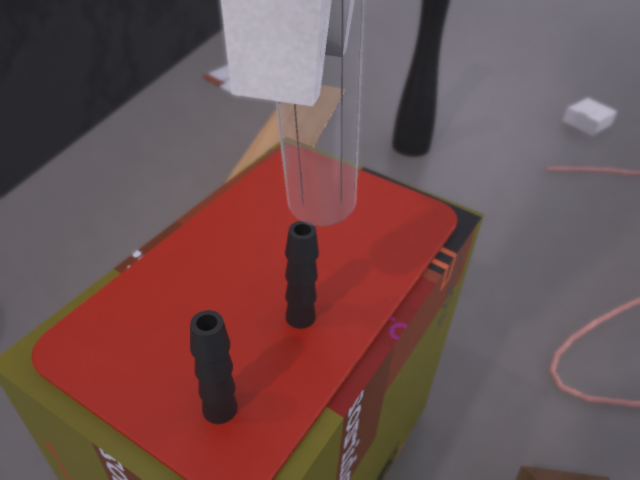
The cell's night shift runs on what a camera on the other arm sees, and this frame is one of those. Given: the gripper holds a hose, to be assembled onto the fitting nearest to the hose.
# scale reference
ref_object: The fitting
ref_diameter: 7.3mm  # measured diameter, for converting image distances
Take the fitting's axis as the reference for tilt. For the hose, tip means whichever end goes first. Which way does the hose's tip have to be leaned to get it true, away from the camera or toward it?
Toward
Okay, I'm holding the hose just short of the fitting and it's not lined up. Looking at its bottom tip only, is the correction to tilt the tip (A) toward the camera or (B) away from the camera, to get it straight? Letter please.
A
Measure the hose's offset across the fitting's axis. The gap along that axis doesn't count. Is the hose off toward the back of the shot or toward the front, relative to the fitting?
Toward the front
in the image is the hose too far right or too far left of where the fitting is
too far right
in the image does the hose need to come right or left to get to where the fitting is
left
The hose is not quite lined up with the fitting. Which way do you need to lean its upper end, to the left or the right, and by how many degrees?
To the right, 3.4°
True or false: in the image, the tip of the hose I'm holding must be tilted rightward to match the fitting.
False
